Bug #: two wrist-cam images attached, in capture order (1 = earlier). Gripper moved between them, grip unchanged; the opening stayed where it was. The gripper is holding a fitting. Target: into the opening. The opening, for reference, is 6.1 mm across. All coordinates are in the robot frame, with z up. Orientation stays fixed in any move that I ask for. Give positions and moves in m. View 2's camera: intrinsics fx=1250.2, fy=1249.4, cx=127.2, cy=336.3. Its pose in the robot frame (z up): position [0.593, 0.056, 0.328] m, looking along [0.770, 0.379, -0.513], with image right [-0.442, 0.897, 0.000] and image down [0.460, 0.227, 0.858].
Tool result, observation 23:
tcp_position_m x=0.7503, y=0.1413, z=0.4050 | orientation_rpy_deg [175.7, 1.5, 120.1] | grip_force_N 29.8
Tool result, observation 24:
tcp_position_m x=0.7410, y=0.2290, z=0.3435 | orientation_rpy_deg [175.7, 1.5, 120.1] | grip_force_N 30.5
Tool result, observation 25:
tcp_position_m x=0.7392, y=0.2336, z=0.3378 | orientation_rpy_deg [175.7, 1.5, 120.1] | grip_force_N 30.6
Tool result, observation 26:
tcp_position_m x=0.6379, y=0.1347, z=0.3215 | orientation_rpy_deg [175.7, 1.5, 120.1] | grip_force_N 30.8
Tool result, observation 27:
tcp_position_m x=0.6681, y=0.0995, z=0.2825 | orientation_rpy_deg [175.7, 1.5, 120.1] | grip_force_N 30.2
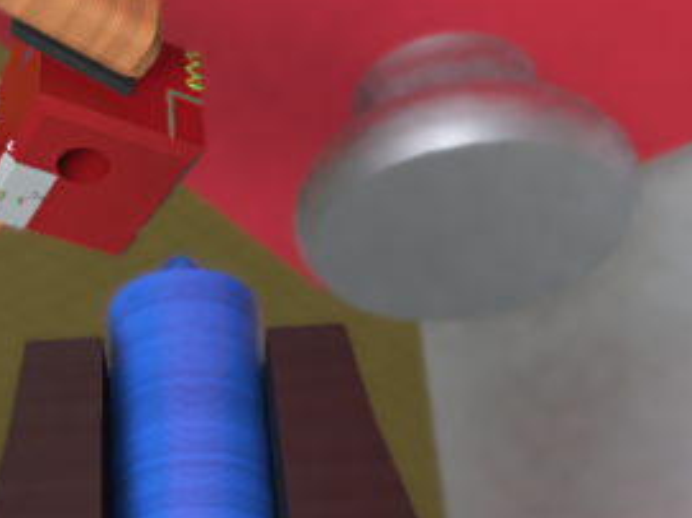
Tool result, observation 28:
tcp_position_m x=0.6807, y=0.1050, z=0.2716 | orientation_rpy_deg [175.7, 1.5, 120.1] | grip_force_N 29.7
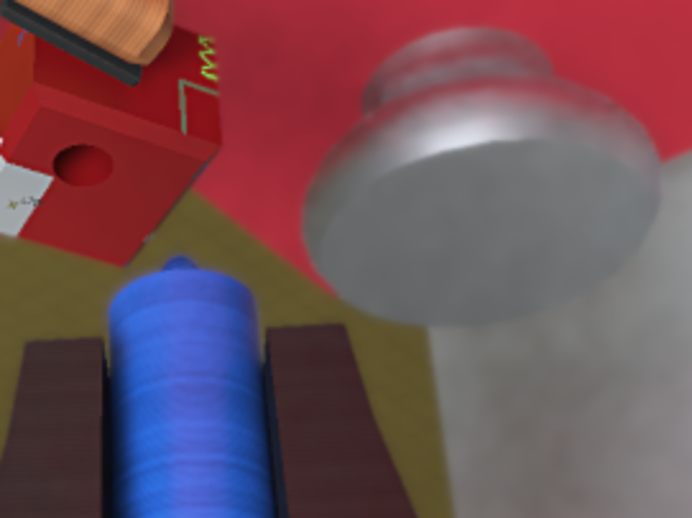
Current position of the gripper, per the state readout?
x=0.6807, y=0.1050, z=0.2716
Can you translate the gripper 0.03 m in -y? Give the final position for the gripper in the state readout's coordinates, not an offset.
x=0.6807, y=0.0750, z=0.2716
